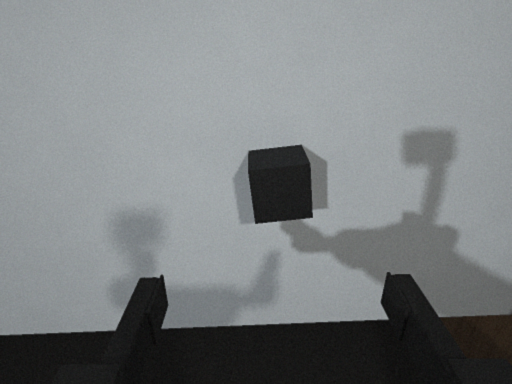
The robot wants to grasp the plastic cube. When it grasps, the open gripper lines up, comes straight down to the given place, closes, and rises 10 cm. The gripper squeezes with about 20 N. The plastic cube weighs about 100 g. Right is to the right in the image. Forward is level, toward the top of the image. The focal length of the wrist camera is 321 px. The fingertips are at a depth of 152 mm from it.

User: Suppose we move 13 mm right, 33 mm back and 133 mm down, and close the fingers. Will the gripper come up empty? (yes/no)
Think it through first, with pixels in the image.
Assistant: Open fingertips: (220, 211) and (335, 210)
Their height above the table: 28 mm
Way in: clear.
The fingers overlap it by 21 mm from their tips.
Width at the pads: 48 mm
Once gripped, the pads press on it head-on.
Weight: about 100 g
Center of mass: (279, 182), 23 mm horizontally from the middle of where it's gripped
The pads can hold that.
Answer: no
